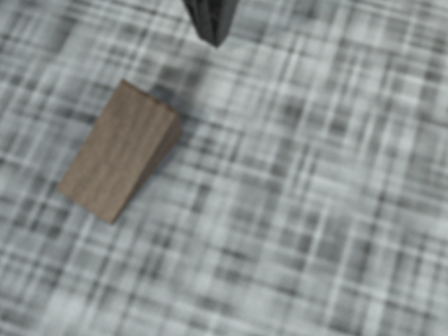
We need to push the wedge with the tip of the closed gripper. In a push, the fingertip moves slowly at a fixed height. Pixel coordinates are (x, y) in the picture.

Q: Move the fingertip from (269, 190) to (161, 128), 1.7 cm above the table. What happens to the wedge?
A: It slides, and turns counterclockwise by about 10° (seen from above).
